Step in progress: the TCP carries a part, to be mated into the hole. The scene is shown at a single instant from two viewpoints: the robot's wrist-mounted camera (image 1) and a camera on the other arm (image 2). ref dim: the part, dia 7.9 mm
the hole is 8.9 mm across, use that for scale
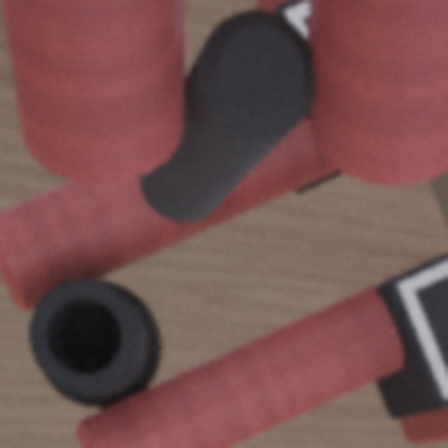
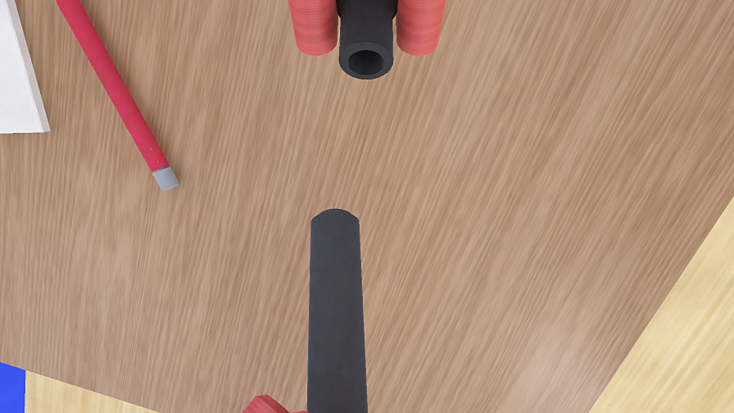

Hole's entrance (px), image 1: [84, 336]
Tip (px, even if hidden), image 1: [180, 178]
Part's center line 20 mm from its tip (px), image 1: [212, 136]
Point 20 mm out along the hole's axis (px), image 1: [65, 325]
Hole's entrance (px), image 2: [366, 63]
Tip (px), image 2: [335, 216]
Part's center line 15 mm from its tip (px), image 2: [336, 307]
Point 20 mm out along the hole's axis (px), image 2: [365, 135]
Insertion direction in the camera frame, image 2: [0.01, -0.94, 0.35]
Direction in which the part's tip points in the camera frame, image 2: [-0.05, -0.87, 0.49]
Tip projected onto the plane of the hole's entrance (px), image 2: [343, 6]
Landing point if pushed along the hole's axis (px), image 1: [196, 239]
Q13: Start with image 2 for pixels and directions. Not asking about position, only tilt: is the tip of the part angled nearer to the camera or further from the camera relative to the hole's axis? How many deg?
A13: Further, 9°
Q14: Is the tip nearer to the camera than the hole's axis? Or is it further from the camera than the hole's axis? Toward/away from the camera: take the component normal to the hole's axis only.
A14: Nearer
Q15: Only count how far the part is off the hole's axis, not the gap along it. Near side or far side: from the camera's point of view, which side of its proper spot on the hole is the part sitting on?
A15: Near side
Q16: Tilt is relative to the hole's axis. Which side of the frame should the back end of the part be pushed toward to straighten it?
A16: Left
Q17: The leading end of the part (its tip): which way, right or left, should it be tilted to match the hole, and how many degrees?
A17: Right, 3°
